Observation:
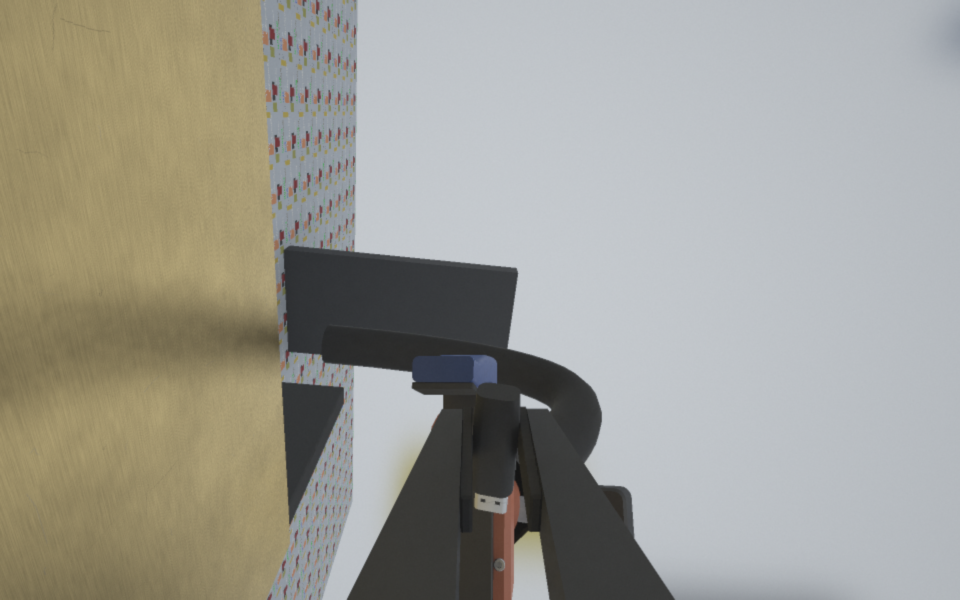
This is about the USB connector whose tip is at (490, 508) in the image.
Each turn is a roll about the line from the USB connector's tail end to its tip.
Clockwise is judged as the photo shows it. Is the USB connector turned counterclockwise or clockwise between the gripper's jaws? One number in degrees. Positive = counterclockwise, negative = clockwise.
-12
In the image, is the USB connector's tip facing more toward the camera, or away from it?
Away
